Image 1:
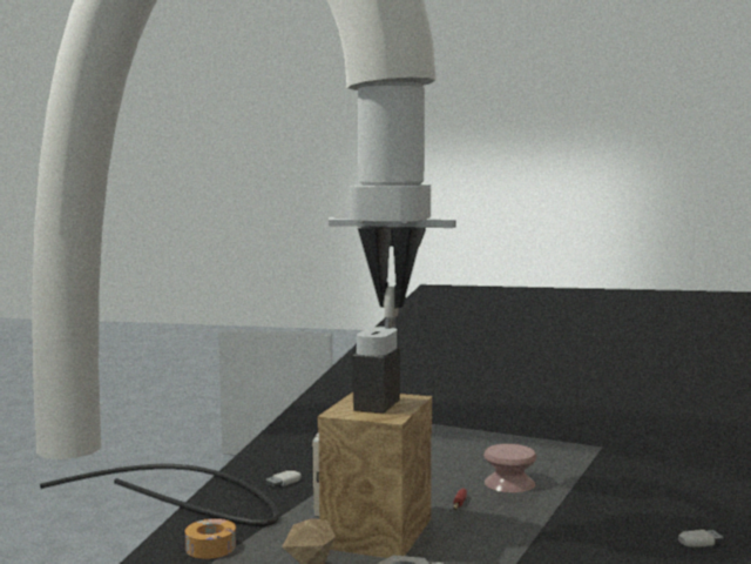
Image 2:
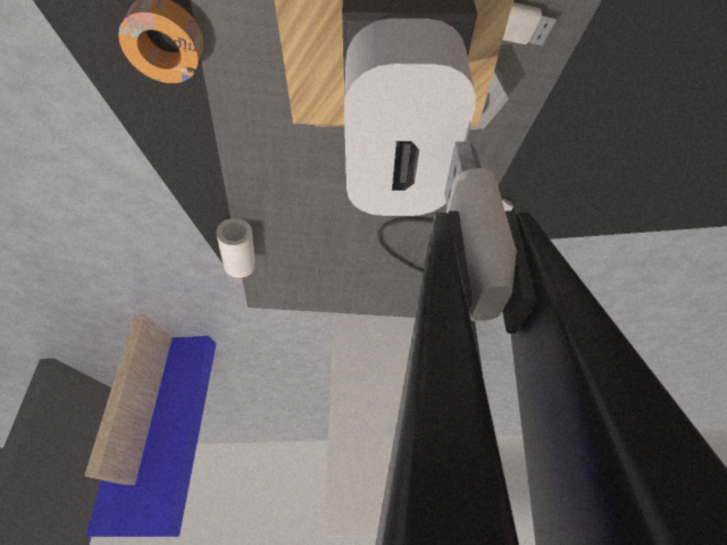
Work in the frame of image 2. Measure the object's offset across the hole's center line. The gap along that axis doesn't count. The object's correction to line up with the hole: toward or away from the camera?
Away

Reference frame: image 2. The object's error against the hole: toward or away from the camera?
Toward

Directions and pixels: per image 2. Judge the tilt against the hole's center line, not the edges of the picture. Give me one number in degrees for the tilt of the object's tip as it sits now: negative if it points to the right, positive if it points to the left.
+2°

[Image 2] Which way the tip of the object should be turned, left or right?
It should be turned to the right.

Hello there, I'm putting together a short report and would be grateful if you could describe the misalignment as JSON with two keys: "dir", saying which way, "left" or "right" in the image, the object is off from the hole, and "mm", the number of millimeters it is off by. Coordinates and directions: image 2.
{"dir": "right", "mm": 11.2}

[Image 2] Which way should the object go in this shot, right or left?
It should go left.

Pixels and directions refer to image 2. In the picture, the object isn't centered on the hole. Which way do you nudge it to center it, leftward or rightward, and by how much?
Leftward, 11.2 mm
